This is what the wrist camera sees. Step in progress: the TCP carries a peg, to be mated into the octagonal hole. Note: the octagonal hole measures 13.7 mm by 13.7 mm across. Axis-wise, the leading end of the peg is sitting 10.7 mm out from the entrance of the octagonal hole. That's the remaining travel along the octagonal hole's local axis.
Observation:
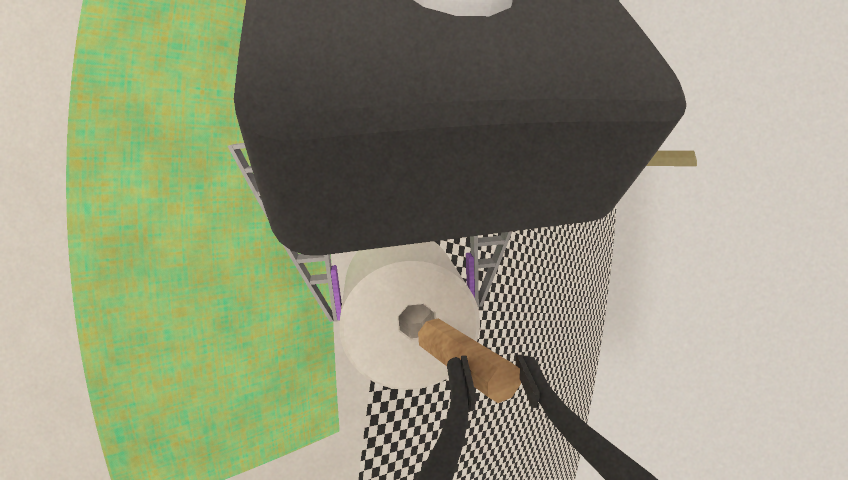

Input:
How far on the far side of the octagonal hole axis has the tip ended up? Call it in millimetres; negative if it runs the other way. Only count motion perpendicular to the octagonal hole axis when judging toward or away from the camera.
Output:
+1.9
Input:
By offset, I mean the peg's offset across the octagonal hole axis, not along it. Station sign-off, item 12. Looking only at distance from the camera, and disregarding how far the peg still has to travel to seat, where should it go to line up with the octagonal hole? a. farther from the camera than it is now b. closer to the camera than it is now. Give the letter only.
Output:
b
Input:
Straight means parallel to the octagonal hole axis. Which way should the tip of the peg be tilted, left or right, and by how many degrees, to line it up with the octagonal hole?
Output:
Right, 21 degrees
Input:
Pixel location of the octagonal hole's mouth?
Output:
(417, 322)
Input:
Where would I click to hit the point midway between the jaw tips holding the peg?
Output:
(491, 361)
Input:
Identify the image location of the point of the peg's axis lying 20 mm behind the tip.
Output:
(463, 355)
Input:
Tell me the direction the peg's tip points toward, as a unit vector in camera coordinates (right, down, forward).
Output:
[-0.47, -0.17, 0.86]
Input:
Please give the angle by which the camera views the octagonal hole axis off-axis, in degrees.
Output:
24
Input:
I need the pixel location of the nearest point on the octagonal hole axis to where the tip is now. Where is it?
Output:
(420, 333)
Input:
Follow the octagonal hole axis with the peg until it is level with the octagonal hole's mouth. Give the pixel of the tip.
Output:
(429, 323)
